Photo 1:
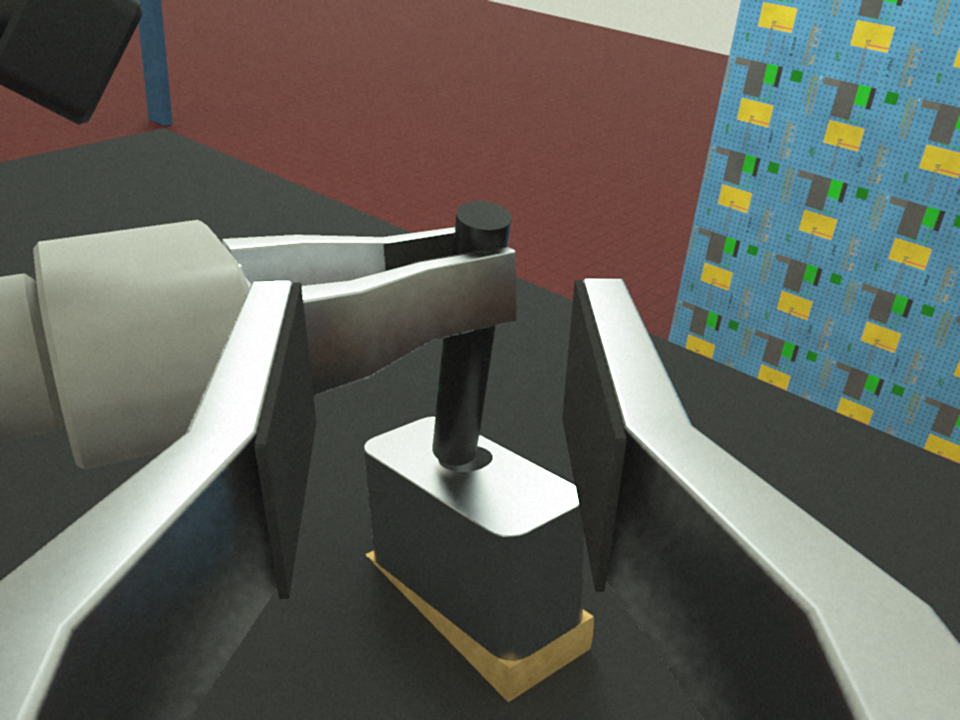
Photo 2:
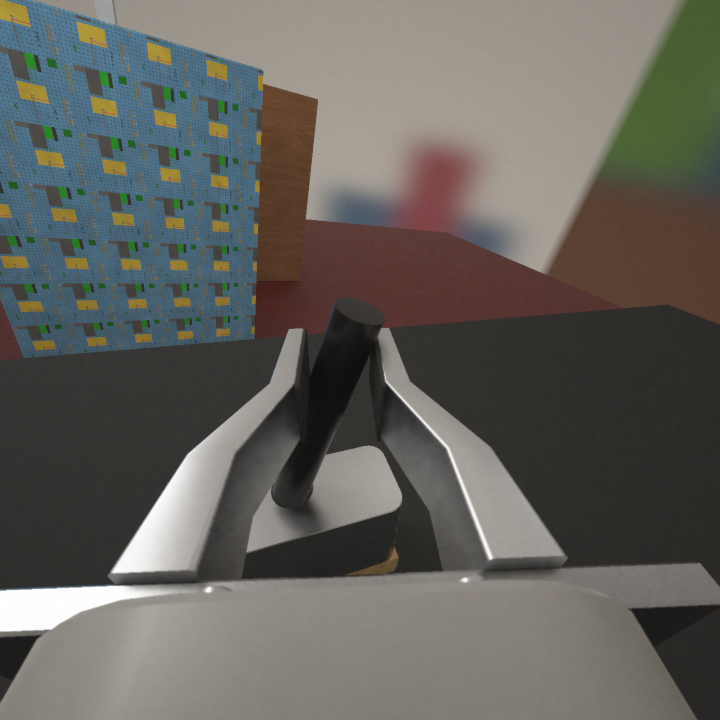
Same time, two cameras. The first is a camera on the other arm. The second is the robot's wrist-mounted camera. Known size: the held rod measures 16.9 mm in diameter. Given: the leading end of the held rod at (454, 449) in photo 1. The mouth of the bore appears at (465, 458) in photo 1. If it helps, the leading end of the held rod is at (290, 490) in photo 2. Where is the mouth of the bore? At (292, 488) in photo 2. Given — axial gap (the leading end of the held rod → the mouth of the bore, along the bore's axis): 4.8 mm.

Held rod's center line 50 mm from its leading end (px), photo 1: (467, 344)
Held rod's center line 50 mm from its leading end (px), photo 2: (318, 418)
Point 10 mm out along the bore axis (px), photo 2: (290, 476)
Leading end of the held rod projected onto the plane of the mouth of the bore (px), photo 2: (291, 496)
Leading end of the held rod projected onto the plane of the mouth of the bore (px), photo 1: (455, 460)
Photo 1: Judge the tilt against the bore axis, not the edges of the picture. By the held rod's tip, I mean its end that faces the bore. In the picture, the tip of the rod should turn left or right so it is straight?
right
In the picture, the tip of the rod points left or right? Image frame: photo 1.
left
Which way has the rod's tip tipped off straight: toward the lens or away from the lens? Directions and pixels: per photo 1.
Away from the lens, by 16°.
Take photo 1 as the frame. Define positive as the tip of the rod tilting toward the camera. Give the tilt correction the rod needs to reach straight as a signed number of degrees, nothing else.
16
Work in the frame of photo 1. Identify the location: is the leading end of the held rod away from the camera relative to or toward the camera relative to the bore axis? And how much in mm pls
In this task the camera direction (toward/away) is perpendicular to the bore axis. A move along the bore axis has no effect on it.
Toward, 1.6 mm
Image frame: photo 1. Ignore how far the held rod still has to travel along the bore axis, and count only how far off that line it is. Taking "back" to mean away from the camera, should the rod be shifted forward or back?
back
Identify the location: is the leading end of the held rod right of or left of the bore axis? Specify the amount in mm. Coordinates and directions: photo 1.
Left, 4.0 mm
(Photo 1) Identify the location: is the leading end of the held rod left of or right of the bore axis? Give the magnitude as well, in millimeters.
Left, 4.0 mm
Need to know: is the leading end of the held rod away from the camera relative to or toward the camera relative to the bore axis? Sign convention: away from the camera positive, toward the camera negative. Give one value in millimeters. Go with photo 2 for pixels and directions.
-4.2
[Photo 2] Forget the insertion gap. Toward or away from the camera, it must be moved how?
Away from the camera
